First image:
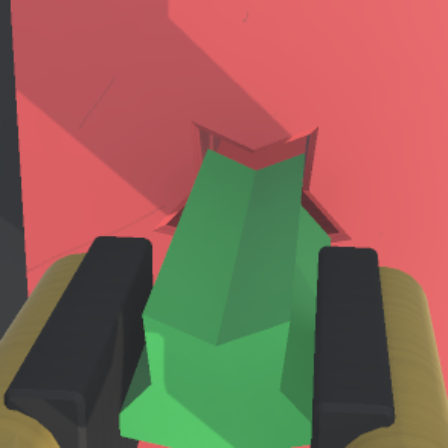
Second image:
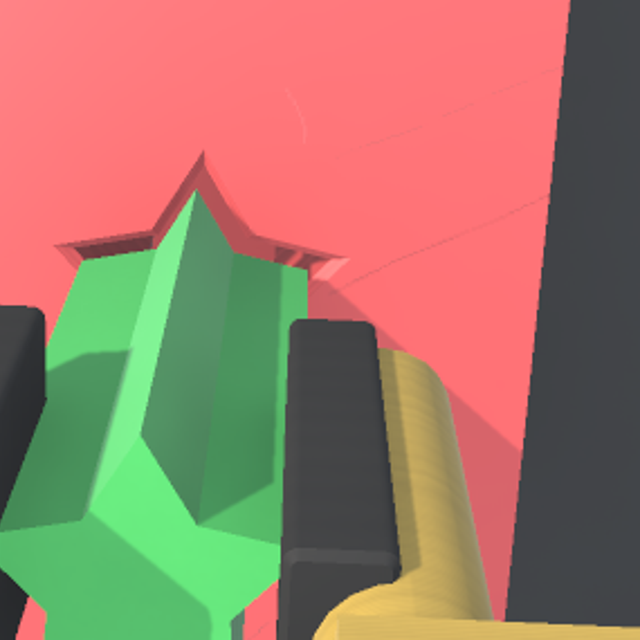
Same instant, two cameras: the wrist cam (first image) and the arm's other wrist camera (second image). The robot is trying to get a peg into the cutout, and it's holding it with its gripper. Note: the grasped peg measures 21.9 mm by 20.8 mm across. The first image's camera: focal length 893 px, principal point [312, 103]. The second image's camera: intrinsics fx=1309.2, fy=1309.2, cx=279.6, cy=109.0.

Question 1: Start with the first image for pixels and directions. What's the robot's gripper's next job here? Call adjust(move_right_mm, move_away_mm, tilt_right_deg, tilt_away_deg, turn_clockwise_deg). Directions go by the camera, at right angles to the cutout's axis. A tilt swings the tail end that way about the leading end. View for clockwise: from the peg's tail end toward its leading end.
adjust(-0.6, -0.3, 0, 0, 0)
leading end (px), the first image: [255, 212]
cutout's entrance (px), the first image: [252, 205]
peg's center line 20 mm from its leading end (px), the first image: [241, 280]
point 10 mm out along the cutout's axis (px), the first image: [246, 235]
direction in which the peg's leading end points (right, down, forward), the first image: [0.02, -0.29, 0.96]
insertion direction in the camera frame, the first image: [0.02, -0.29, 0.96]
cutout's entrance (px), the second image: [200, 296]
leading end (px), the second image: [194, 299]
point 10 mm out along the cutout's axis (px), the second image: [192, 342]
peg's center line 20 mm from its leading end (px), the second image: [174, 402]
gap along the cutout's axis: 2 mm
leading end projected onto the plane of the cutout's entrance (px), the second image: [195, 292]
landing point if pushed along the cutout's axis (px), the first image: [256, 207]
